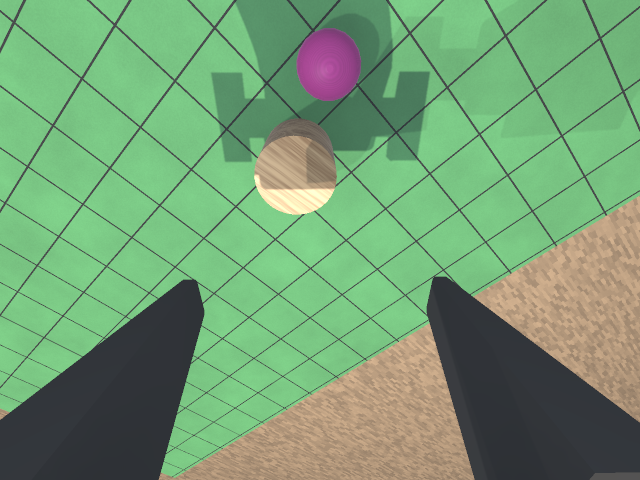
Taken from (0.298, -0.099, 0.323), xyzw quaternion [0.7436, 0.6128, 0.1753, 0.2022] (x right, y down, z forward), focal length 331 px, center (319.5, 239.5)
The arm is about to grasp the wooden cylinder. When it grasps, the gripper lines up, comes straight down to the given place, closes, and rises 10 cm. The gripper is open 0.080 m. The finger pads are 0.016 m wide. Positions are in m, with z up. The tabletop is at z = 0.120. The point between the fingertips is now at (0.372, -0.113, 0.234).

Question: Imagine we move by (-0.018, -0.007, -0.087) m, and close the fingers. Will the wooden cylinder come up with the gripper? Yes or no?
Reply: Yes

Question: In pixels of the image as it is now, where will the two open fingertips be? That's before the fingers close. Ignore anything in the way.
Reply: (224, 168) and (370, 166)

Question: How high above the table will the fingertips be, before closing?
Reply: 0.027 m
